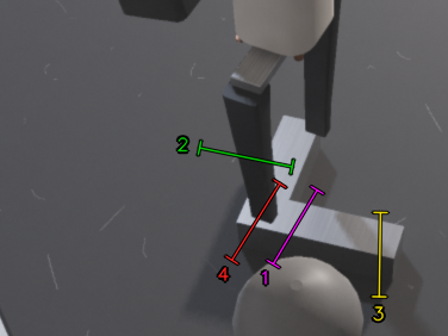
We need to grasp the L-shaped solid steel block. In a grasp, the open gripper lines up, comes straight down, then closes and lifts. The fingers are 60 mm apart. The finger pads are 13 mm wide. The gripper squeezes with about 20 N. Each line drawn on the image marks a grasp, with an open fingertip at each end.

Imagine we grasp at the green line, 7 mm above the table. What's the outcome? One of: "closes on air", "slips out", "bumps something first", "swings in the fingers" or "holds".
bumps something first
